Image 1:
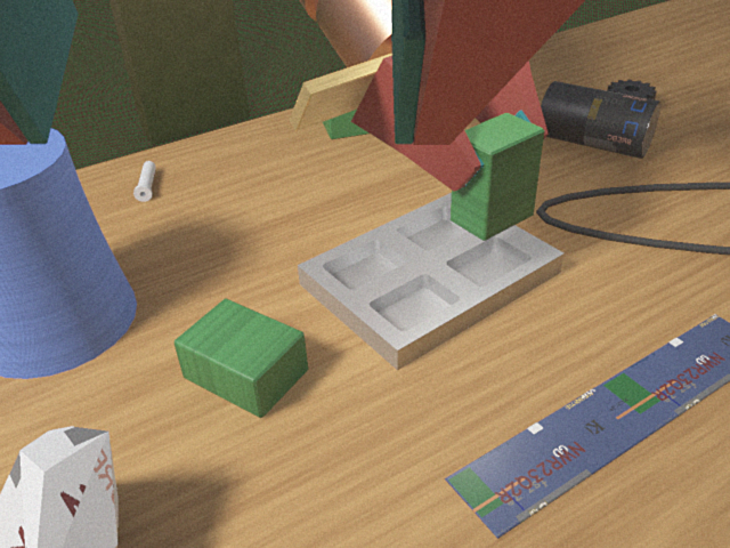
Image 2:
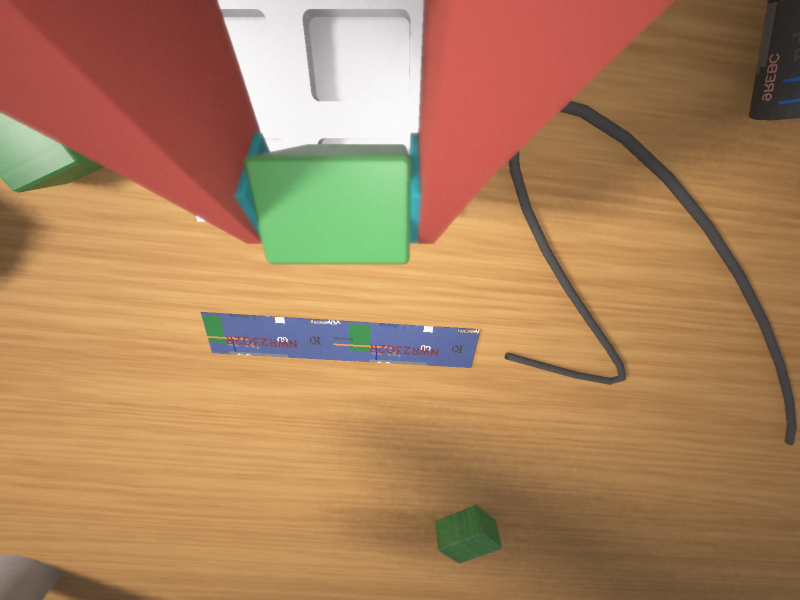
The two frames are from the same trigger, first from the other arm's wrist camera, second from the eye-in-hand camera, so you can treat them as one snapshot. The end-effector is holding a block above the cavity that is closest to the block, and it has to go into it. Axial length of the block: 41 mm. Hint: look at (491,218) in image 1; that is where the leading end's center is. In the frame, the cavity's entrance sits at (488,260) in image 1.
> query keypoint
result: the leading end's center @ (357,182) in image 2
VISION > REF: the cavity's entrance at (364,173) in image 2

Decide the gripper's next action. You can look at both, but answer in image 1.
It's lined up and straight, so push it straight in.

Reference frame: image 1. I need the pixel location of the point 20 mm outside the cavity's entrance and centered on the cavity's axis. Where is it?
(492,223)

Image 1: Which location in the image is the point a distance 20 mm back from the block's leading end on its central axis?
(495,178)

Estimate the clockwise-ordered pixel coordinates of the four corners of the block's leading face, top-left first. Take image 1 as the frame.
(451,221), (498,197), (532,215), (484,241)

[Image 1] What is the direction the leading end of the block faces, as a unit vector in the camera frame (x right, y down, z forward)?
[0.05, 0.79, 0.61]

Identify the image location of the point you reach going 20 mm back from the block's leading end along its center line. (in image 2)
(348,194)

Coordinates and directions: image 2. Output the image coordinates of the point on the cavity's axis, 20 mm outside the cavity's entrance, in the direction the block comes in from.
(358,182)

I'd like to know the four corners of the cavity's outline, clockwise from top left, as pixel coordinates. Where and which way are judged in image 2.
(316,138), (408,138), (408,205), (324,205)

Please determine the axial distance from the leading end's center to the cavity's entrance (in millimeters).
22.5

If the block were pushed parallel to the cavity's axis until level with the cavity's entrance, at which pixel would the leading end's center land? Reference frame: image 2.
(364,172)

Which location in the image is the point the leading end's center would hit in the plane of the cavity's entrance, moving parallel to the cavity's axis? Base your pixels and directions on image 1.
(488,260)

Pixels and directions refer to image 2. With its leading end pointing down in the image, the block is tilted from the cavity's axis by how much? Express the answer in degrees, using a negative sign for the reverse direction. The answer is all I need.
0
